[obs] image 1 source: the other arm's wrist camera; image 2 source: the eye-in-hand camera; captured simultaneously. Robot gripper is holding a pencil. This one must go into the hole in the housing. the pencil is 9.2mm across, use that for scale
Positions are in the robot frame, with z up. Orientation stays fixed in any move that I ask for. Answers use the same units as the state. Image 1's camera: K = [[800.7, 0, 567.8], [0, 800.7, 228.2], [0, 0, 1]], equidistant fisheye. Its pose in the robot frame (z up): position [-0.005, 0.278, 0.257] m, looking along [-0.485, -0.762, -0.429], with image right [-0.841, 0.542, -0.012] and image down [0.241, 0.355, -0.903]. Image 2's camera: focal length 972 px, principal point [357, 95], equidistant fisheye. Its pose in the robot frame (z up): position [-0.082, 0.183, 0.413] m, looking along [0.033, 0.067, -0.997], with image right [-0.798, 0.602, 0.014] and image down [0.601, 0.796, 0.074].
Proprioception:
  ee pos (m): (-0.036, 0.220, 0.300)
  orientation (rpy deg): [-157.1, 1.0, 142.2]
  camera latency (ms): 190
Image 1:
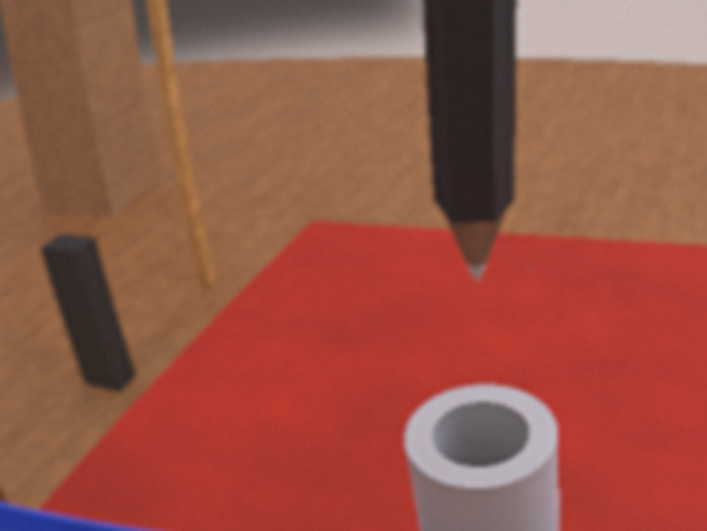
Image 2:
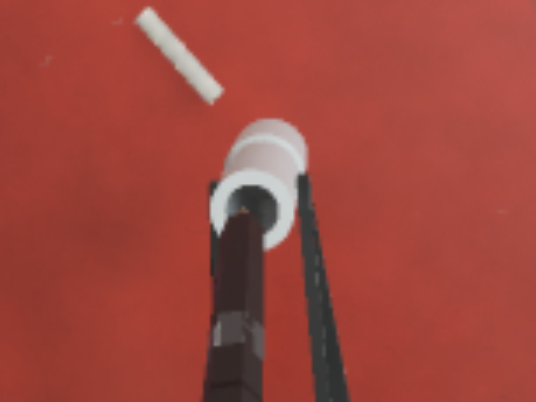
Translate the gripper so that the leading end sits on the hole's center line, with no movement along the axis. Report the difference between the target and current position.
(0.003, 0.004, 0.000)
